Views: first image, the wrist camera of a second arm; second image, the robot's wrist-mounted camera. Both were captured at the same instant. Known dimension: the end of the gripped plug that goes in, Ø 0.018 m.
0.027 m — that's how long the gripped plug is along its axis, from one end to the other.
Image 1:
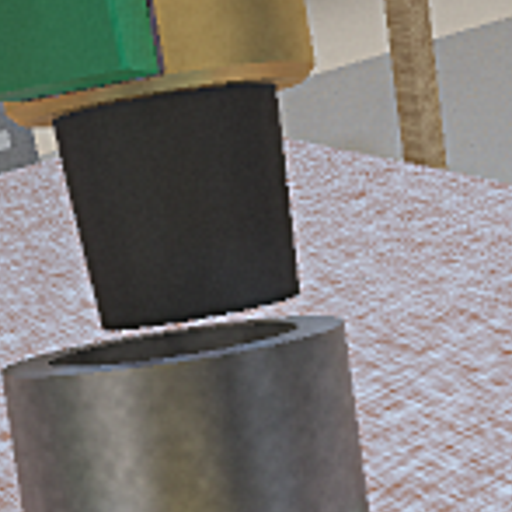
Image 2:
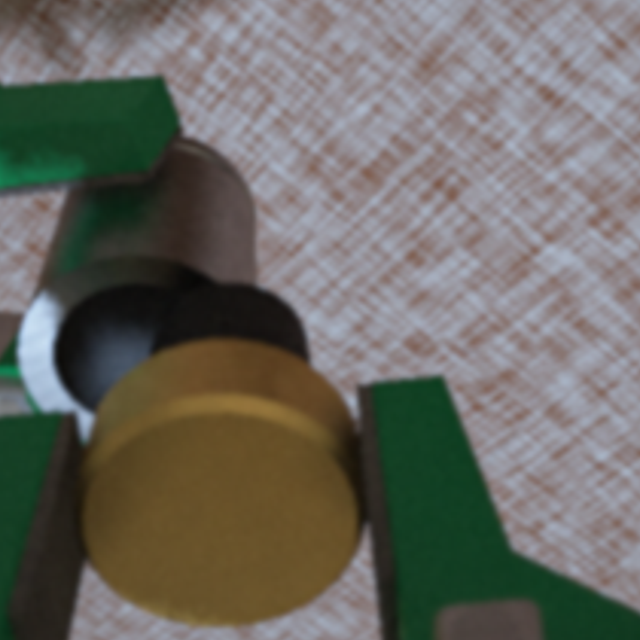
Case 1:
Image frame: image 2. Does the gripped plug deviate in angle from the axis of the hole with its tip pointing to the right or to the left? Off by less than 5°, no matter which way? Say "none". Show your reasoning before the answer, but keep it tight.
Tip at [231, 348]
20 mm back along its center line: [224, 470]
If it were straight, that would be at [228, 475]
The difference has a component of 4.5 px to the left
At about 11.03 px/mm, that's 4.5 / 11.03 = 0.4 mm
Its back end leans asin(0.4 / 20) = 1° that way, so its tip points to the right
=> none
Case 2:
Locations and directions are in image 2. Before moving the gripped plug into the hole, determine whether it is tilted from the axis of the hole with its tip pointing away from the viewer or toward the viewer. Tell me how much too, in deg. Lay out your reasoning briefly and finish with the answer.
Tip at [231, 348]
20 mm back along its center line: [224, 470]
If it were straight, that would be at [228, 475]
The difference has a component of 5.0 px toward the viewer
At about 8.73 px/mm, that's 5.0 / 8.73 = 0.6 mm
Its back end leans asin(0.6 / 20) = 2° that way, so its tip points away from the viewer
=> away, 2°
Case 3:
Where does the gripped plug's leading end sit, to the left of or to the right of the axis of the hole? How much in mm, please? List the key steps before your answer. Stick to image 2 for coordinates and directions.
Tip at [231, 348], hole at [139, 357]
Gap along the axis ≈ 1.4 mm
Pushed straight in, it lands at [231, 341]
Its miss has a component of 90.7 px to the right
Scale that way ≈ 9.33 px/mm
Offset = 90.7 / 9.33 = 9.7 mm
=> right, 9.7 mm
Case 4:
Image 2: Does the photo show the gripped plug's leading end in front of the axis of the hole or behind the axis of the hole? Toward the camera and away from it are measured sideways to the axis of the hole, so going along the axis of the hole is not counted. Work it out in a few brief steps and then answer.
Image 2: tip at [231, 348], hole at [139, 357]
Image 1: tip at [202, 310], hole at [175, 343]
Let g be the gap along the axis, d the offset away from image 2's camera, and s the offset to the right in image 2
s ≈ 9.7 mm
In image 2 it looks -2.1 mm out along the axis: 0.58 g + 0.81 d - 0.05 s = -2.1
In image 1 it looks 2.3 mm out along the axis: 1.0 g - 0.05 d + 0.08 s = 2.3
Solving: g = 1.4 mm, d = -3.0 mm
=> in front
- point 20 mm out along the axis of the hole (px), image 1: [136, 73]
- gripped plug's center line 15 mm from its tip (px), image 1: [169, 128]
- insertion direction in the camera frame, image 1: [0.13, 0.99, 0.07]
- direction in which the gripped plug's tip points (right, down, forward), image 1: [0.17, 0.98, 0.08]
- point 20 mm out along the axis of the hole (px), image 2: [120, 483]
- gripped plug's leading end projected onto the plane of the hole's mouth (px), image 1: [204, 327]
